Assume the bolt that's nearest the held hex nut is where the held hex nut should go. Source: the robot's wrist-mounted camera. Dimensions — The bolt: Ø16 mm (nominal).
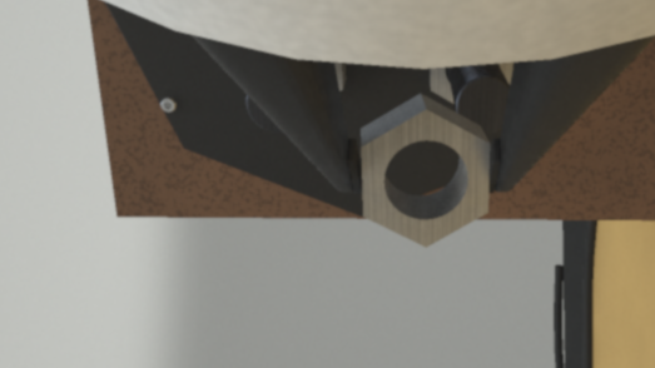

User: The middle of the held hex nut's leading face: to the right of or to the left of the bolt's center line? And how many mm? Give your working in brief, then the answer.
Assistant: Leading end at (420, 159), bolt at (485, 106)
Gap along the axis ≈ 31.8 mm
Pushed straight on, it lands at (419, 119)
Its miss has a component of 67.7 px to the left
Scale that way ≈ 3.9 px/mm
Offset = 67.7 / 3.9 = 17.4 mm
=> Left, 17.4 mm
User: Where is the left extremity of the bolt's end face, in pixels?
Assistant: (458, 111)
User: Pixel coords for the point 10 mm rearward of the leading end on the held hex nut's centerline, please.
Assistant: (424, 174)
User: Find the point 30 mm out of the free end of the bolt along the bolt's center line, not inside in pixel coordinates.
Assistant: (498, 141)
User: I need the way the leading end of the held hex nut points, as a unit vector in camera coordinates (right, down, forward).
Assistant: [-0.09, -0.34, 0.94]
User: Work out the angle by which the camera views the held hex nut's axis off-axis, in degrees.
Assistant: 19°
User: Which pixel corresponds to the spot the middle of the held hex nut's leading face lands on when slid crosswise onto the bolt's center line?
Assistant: (499, 144)
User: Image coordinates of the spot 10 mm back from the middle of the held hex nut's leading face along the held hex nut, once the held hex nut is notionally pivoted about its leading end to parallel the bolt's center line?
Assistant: (421, 175)
